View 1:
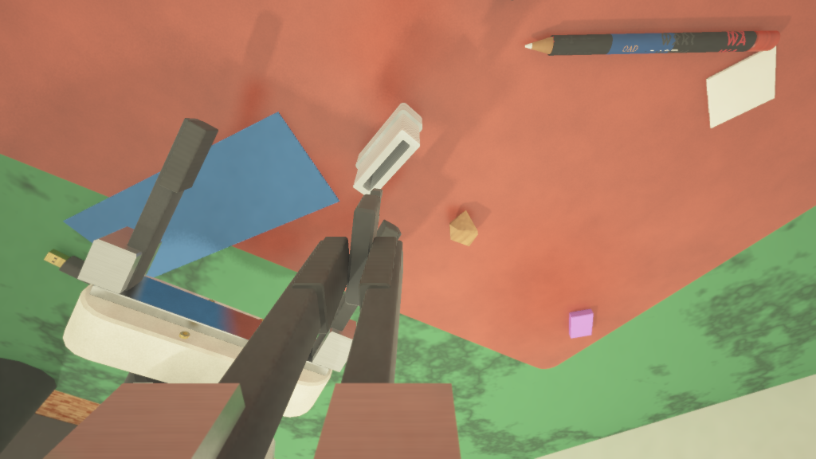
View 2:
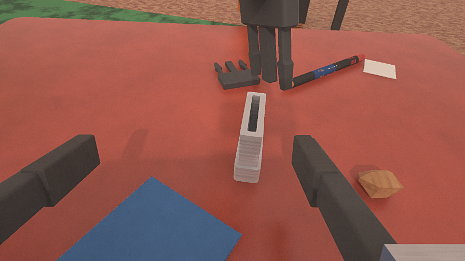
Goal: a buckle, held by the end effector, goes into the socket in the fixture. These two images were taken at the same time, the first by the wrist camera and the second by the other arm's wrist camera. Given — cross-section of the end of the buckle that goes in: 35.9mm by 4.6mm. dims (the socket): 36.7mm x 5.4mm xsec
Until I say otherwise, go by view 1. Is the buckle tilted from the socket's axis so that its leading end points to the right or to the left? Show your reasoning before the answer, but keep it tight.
Leading end at [374, 219]
30 mm back along its center line: [365, 243]
If it were straight, that would be at [368, 260]
The difference has a component of 4.8 px to the left
At about 2.4 px/mm, that's 4.8 / 2.4 = 2.0 mm
Its rear end leans asin(2.0 / 30) = 4° that way, so its leading end points to the right
Answer: Right

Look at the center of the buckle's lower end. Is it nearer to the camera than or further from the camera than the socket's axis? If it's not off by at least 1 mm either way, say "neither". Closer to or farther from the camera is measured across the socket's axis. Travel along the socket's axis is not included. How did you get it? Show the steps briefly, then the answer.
View 1: leading end at [374, 219], socket at [385, 166]
View 2: leading end at [269, 80], socket at [254, 112]
Let g be the gap along the axis, d the offset away from view 1's camera, and s the offset to the right in view 1
s ≈ -1.7 mm
In view 1 it looks 26.7 mm out along the axis: 0.44 g + 0.9 d + 0.01 s = 26.7
In view 2 it looks 16.2 mm out along the axis: 0.79 g - 0.53 d + 0.31 s = 16.2
Solving: g = 30.9 mm, d = 14.6 mm
Answer: Further

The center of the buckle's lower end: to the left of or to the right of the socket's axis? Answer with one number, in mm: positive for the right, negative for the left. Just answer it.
-1.7

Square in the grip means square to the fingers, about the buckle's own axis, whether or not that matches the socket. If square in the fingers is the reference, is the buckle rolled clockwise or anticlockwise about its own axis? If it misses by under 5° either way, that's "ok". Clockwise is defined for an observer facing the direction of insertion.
Clockwise

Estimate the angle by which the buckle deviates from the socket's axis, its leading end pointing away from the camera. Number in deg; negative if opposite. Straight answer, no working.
16

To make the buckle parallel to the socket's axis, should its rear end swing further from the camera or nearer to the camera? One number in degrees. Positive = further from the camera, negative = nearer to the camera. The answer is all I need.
16

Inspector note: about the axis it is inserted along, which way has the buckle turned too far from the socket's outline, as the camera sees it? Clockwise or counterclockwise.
counterclockwise

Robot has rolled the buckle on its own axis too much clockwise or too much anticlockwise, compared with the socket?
anticlockwise

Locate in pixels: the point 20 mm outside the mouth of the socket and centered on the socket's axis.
[382, 184]

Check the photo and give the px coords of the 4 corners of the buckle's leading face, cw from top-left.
[373, 187], [382, 189], [375, 249], [366, 248]

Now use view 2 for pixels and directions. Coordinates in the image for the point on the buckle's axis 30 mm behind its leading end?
[265, 15]

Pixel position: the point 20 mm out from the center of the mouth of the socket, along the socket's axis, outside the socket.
[257, 84]

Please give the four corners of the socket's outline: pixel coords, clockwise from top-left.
[252, 95], [260, 96], [256, 132], [247, 130]

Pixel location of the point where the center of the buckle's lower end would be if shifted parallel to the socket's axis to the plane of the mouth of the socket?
[262, 127]

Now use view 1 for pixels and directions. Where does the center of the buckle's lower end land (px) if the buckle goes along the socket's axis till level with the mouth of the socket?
[379, 188]

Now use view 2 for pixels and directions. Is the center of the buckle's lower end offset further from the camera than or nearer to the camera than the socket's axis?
Nearer

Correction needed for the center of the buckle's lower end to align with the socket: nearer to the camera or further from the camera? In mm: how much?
Further, 13.2 mm
